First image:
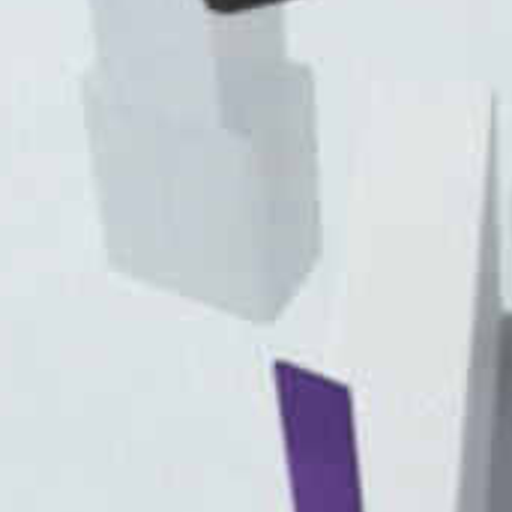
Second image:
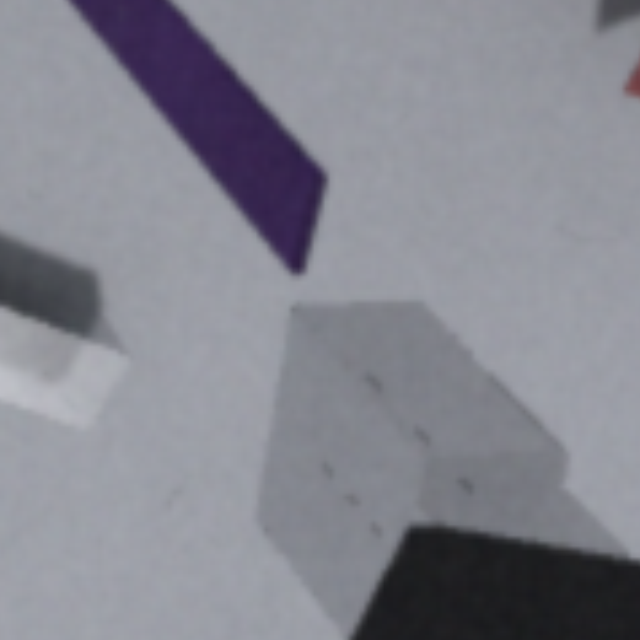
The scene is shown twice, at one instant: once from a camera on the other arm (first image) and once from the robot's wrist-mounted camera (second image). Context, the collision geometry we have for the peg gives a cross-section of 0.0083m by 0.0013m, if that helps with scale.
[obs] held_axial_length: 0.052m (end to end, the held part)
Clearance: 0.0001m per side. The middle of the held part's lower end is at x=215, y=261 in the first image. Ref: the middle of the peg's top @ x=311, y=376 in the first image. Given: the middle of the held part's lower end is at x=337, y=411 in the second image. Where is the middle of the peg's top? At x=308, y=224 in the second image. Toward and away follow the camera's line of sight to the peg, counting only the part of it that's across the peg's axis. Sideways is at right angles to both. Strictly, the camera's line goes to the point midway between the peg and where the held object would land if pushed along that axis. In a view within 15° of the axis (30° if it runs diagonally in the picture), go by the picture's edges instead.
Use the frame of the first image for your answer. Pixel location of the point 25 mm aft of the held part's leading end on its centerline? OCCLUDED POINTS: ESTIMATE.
x=192, y=45
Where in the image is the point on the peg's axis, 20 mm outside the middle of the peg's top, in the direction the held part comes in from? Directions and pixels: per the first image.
x=291, y=218
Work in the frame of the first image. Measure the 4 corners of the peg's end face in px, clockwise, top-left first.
x=277, y=357, x=353, y=386, x=345, y=397, x=270, y=367
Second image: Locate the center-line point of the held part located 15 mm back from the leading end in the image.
x=428, y=517
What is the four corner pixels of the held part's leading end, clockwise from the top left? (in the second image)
x=289, y=301, x=424, y=298, x=382, y=514, x=252, y=523
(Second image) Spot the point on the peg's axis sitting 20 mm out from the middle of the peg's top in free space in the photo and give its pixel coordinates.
x=425, y=361
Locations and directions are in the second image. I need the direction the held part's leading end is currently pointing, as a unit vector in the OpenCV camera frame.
[-0.45, -0.49, 0.75]
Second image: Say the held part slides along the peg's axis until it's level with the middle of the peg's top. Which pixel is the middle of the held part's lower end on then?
x=279, y=337
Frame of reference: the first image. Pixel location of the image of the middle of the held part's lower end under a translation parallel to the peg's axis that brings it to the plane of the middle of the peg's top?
x=229, y=343
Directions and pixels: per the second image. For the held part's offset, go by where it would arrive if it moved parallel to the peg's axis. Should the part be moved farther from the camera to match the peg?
No
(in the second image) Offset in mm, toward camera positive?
-6.2 mm
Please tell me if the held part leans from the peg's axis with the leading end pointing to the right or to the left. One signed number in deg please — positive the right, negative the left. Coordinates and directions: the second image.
-2
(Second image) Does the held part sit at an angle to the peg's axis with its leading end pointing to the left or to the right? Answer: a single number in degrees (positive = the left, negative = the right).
2
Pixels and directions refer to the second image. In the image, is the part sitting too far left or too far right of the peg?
Left
